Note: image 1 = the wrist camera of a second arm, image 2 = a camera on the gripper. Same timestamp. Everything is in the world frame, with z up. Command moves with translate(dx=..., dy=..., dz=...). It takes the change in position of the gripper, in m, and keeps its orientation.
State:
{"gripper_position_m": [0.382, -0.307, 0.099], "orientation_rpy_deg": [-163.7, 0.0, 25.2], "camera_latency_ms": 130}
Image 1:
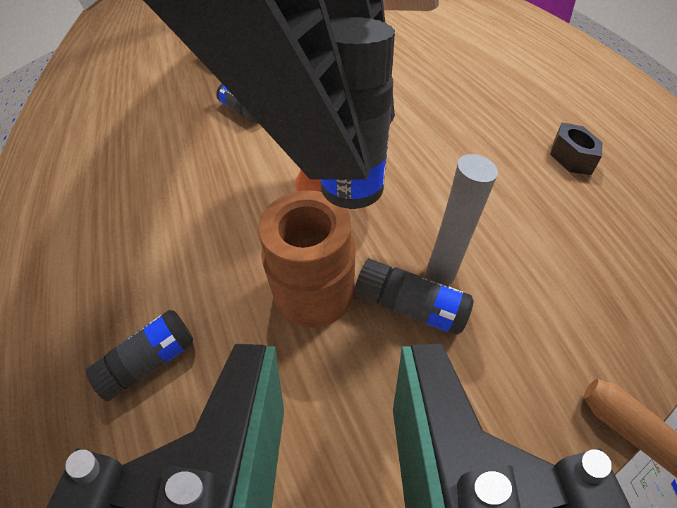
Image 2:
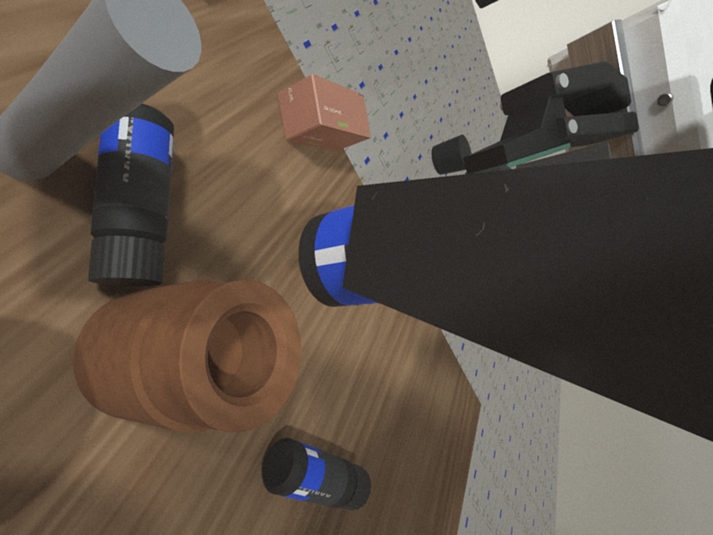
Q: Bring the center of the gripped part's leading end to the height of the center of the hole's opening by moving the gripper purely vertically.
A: translate(dx=0.000, dy=0.000, dz=-0.026)
